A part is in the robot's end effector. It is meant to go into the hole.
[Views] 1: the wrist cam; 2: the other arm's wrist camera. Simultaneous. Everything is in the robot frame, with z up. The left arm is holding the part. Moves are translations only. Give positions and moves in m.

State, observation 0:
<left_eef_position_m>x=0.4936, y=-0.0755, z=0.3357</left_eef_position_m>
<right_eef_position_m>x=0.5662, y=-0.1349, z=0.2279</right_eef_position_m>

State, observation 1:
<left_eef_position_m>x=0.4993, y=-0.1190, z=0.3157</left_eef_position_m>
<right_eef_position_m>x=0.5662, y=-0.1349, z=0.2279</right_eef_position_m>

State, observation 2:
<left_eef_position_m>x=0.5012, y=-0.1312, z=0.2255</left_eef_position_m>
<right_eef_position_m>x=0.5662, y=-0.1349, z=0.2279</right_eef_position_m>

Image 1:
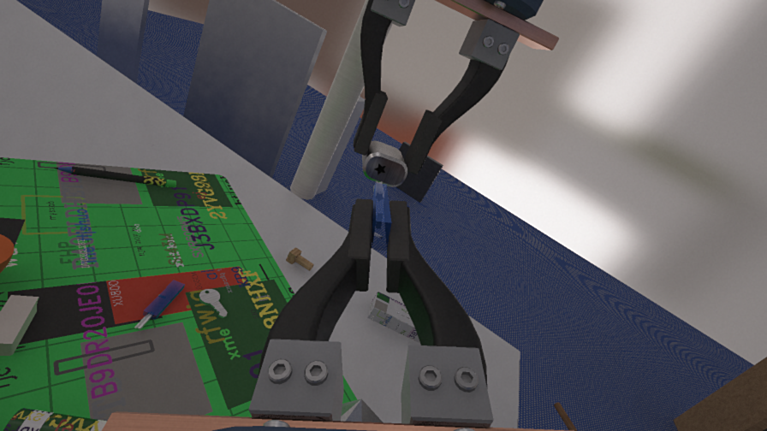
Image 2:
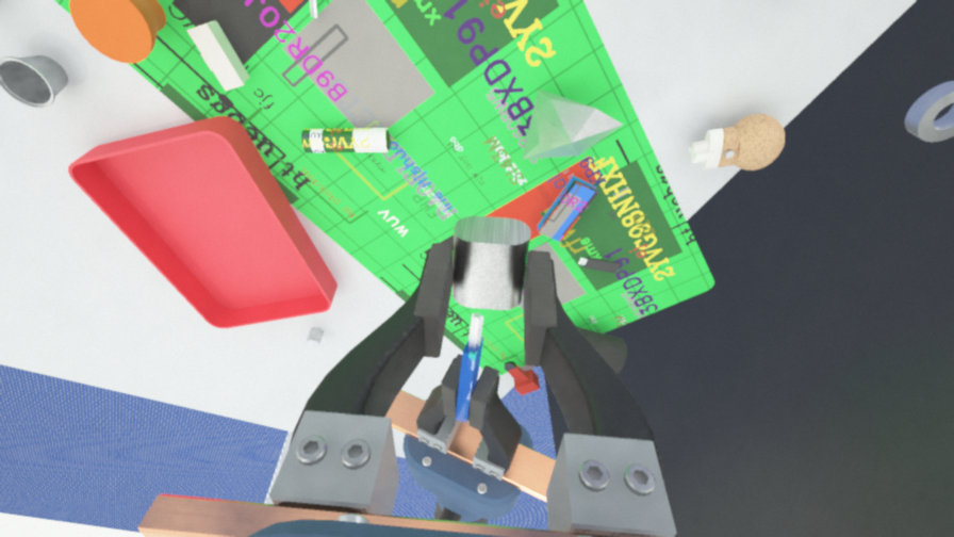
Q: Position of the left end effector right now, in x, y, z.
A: x=0.5012, y=-0.1312, z=0.2255
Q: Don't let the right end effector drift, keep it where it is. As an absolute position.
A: x=0.5662, y=-0.1349, z=0.2279
